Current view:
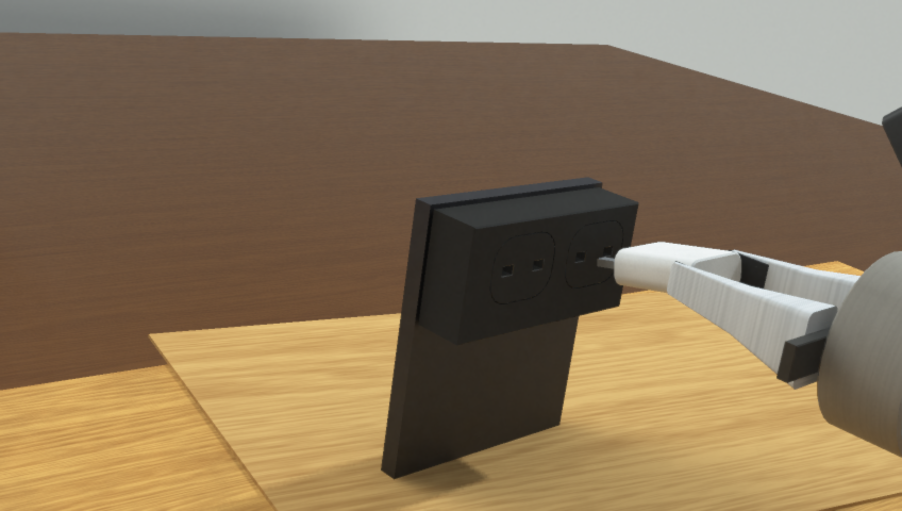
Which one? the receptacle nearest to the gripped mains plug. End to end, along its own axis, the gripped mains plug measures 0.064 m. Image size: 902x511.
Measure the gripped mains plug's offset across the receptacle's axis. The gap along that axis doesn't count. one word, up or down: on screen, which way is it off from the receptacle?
up
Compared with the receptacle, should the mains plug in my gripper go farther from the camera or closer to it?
It should go closer to the camera.
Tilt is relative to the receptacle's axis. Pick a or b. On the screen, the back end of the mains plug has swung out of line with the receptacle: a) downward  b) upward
b
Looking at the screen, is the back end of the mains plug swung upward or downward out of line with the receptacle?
upward
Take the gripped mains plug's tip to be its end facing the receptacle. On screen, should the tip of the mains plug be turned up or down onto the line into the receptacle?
up
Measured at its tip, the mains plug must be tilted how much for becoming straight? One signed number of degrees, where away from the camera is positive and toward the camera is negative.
-5°
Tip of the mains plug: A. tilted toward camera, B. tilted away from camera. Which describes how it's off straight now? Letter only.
B
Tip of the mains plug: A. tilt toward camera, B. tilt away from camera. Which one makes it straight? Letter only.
A
